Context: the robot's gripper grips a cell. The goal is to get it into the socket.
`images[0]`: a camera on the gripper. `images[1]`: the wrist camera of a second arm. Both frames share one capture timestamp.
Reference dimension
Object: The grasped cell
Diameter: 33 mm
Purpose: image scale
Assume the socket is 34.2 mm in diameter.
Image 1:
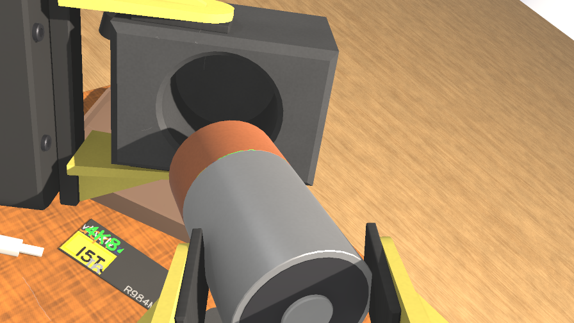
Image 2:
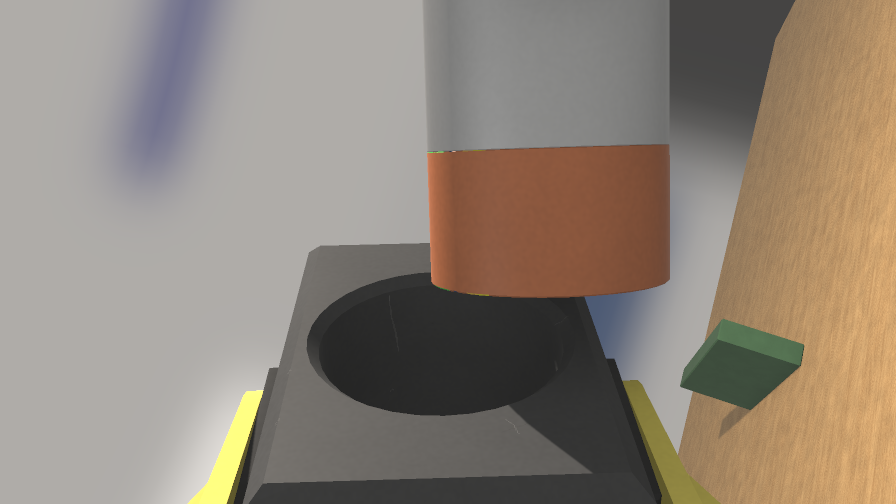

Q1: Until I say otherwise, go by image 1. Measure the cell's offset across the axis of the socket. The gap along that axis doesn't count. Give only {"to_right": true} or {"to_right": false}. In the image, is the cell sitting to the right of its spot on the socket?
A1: {"to_right": true}

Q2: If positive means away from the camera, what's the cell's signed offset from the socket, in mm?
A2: +15.2 mm

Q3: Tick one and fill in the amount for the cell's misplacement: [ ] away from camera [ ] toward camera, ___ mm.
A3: Away from camera, 15.2 mm

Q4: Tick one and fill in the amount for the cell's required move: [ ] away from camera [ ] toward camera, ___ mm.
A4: Toward camera, 15.2 mm

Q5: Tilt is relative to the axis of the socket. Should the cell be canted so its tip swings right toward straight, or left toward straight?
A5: Right

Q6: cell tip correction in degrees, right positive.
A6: 20

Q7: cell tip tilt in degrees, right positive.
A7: -20
